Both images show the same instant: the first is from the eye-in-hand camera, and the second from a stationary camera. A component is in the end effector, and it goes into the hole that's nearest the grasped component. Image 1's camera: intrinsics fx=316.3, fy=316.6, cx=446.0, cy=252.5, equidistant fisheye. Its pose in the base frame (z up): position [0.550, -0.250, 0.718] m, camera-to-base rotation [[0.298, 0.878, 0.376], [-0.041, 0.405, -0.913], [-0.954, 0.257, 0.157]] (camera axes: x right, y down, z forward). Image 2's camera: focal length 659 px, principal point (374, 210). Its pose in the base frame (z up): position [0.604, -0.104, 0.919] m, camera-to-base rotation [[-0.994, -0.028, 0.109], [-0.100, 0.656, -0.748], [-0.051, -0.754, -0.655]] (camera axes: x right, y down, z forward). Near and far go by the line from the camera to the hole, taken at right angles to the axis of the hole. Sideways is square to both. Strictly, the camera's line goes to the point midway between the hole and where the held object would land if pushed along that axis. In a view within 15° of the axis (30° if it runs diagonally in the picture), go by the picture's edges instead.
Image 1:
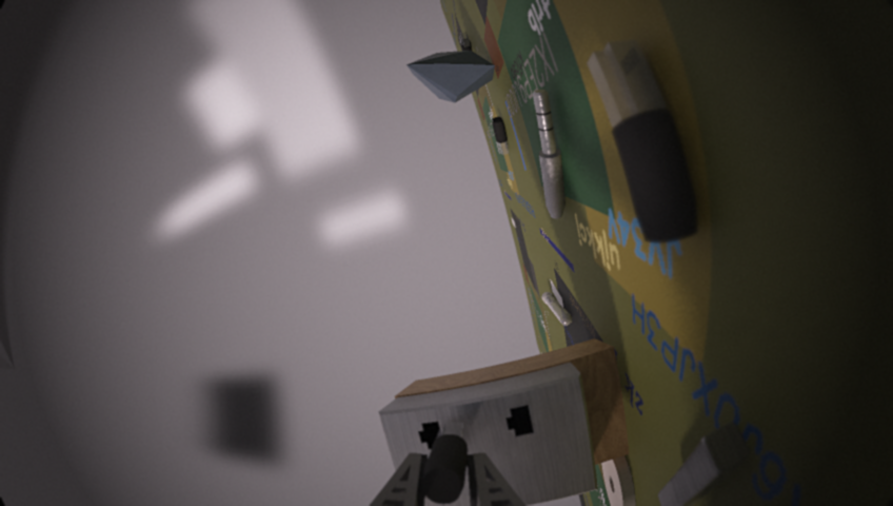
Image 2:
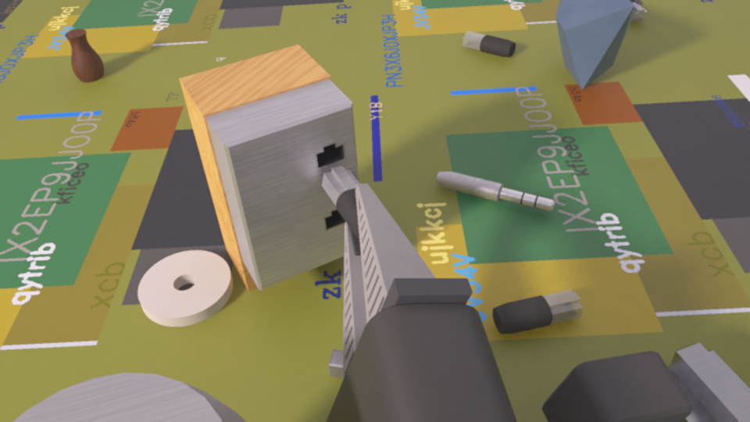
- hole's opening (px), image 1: (433, 435)
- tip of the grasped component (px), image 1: (454, 435)
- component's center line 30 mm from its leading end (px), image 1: (445, 472)
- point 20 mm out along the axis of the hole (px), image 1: (418, 457)
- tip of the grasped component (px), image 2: (334, 176)
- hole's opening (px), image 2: (330, 156)
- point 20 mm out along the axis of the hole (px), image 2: (352, 182)
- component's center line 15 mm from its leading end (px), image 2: (350, 198)
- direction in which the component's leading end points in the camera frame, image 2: [-0.47, -0.63, 0.62]
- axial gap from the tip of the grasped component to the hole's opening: 2 mm
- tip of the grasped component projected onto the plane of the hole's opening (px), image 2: (332, 173)
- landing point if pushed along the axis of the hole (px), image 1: (455, 433)
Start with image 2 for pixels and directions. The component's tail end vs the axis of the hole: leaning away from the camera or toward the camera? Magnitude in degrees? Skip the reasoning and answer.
away, 5°
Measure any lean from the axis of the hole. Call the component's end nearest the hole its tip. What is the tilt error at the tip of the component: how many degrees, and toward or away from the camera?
5° toward the camera
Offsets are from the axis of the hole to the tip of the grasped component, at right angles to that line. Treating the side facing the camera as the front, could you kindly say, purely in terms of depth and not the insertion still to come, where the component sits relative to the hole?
Behind it
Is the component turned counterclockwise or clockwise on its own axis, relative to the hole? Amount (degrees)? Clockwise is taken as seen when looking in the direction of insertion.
clockwise, 13°
